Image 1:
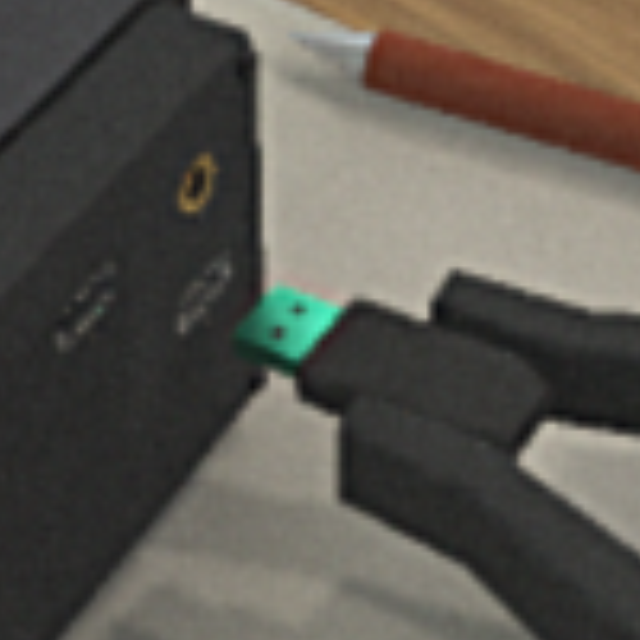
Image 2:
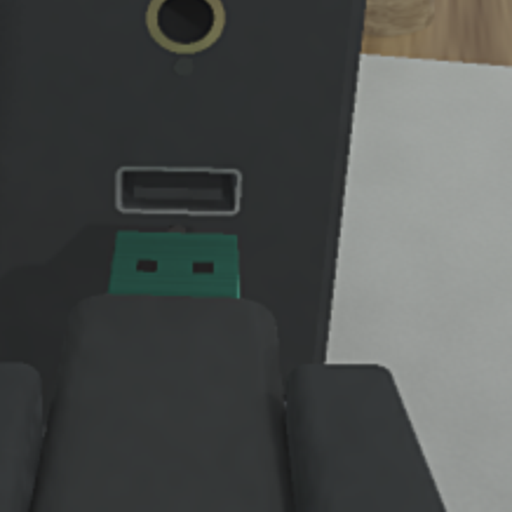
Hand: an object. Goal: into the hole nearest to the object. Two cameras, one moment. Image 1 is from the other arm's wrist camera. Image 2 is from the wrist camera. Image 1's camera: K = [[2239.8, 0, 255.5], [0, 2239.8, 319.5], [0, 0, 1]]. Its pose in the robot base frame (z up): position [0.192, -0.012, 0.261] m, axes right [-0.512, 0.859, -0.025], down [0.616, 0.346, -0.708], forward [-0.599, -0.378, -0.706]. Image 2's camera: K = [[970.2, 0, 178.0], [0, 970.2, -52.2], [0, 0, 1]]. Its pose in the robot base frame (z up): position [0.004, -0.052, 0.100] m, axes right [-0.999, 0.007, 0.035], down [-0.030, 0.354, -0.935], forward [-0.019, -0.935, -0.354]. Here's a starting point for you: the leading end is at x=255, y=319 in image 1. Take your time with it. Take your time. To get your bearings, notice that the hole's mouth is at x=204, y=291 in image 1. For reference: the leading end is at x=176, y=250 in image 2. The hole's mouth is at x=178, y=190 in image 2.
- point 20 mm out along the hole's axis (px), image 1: x=325, y=340
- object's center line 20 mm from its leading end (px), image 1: x=376, y=367
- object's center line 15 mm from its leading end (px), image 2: x=171, y=356
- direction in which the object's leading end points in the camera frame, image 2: [0.03, -0.30, 0.95]
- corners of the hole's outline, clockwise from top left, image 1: x=226, y=252, x=227, y=277, x=181, y=331, x=179, y=306

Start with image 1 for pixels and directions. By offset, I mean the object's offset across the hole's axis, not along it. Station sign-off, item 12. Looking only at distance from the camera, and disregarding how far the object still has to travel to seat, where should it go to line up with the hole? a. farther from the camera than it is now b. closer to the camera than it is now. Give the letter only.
b

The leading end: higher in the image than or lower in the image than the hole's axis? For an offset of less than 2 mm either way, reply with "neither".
neither

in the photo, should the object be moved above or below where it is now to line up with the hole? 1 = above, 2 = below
1
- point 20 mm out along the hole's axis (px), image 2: x=180, y=323
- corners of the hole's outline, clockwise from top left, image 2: x=120, y=169, x=237, y=172, x=234, y=211, x=120, y=208
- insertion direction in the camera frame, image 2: [-0.01, -0.35, 0.94]
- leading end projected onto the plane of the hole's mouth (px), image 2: x=176, y=199

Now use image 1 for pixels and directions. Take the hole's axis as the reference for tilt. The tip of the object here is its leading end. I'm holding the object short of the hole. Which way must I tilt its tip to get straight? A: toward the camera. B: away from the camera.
A

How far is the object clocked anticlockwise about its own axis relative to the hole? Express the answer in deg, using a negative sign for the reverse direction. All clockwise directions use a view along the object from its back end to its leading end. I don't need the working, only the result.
+1
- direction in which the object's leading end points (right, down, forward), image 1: [-0.84, -0.33, 0.44]
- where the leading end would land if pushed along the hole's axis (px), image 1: x=203, y=298
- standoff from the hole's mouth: 8.6 mm
